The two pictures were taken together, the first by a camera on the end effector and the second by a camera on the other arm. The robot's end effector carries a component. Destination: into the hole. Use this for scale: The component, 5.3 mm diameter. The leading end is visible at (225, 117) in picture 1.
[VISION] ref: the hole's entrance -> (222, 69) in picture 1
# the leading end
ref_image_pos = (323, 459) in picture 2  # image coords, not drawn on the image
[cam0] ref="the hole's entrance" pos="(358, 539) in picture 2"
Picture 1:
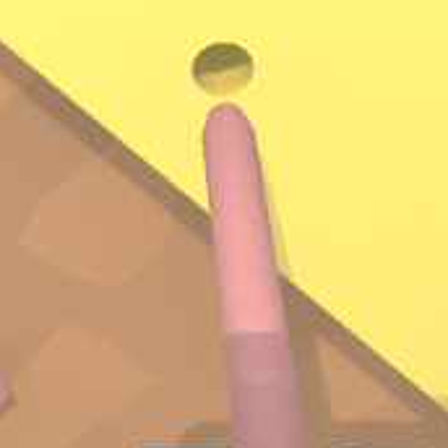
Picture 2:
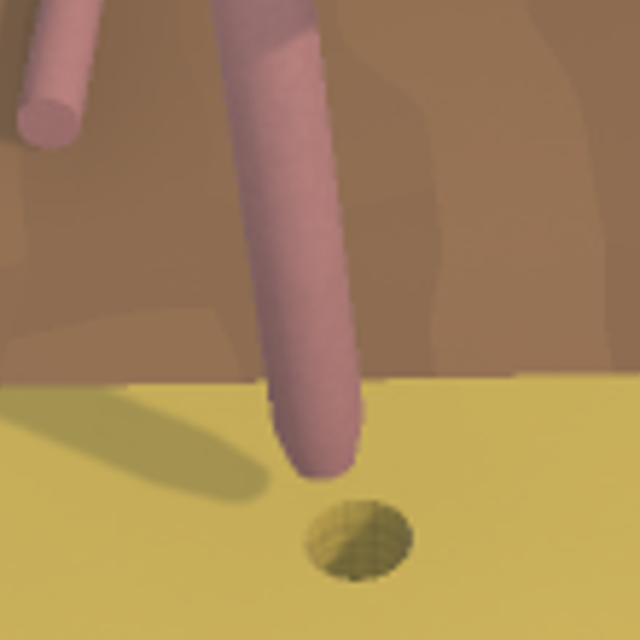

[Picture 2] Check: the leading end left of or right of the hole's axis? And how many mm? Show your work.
Leading end at (323, 459), hole at (358, 539)
Gap along the axis ≈ 4.8 mm
Pushed straight in, it lands at (325, 515)
Its miss has a component of 32.8 px left
Scale that way ≈ 16.93 px/mm
Offset = 32.8 / 16.93 = 1.9 mm
Answer: left, 1.9 mm
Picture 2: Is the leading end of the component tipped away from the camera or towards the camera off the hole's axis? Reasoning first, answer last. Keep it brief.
If it were straight, the component would be seen about 44° from end-on
It's seen about 49° from end-on
Its rear end leans 49 - 44 = 5° away from the camera, so its leading end points towards the camera
Answer: towards
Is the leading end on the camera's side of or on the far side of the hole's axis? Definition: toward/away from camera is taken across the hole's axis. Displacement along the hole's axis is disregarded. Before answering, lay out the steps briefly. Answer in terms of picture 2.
Picture 2: leading end at (323, 459), hole at (358, 539)
Picture 1: leading end at (225, 117), hole at (222, 69)
Let g be the gap along the axis, d the offset away from picture 2's camera, and s the offset to the right in picture 2
s ≈ -1.9 mm
In picture 2 it looks 4.7 mm out along the axis: 0.68 g + 0.74 d + 0.01 s = 4.7
In picture 1 it looks -0.5 mm across the axis (right is positive): -0.81 d - 0.58 s = -0.5
Solving: g = 4.8 mm, d = 2.0 mm
Answer: far side
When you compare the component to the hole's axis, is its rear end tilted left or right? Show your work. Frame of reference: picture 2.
Leading end at (323, 459)
30 mm back along its center line: (266, 26)
If it were straight, that would be at (312, 50)
The difference has a component of 46.1 px left
At about 19.51 px/mm, that's 46.1 / 19.51 = 2.4 mm
Its rear end leans asin(2.4 / 30) = 5° that way, so its leading end points right
Answer: left
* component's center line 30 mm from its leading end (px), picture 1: (257, 349)
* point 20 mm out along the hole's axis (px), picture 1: (242, 181)
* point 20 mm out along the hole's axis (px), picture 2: (354, 289)
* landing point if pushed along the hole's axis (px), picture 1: (221, 92)
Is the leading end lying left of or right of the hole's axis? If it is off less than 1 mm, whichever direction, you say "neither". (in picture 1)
neither
